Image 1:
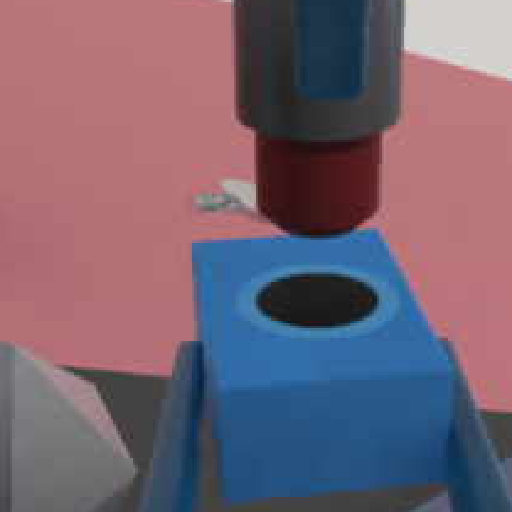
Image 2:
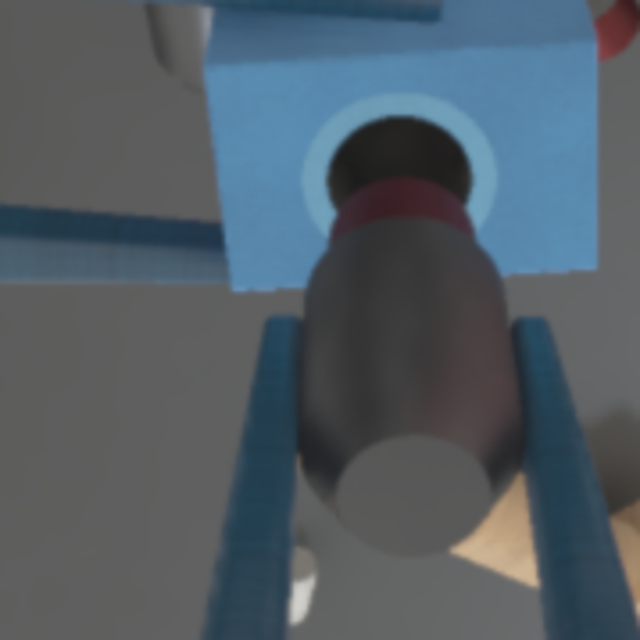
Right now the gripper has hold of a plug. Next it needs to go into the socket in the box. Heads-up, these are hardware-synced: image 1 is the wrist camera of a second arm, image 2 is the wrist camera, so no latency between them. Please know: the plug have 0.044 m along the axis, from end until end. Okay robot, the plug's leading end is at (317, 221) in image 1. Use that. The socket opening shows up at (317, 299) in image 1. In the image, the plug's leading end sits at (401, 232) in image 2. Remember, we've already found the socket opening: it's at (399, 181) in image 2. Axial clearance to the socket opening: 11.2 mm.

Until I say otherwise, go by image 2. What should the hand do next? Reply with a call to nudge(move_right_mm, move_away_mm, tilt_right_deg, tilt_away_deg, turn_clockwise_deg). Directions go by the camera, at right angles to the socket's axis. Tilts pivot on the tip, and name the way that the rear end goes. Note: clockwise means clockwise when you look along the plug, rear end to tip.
nudge(0.0, 0.0, 0, 0, 0)
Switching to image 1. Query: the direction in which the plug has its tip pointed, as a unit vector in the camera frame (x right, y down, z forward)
[0.00, 0.87, 0.50]
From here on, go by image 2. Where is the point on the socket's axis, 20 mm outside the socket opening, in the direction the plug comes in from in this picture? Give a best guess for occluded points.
(404, 276)
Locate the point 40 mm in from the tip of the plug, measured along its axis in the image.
(412, 471)
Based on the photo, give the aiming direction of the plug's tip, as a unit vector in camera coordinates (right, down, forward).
[0.00, -0.55, 0.84]
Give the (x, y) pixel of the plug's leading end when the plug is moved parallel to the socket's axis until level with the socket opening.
(399, 181)
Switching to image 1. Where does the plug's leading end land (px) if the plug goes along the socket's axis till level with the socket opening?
(317, 299)
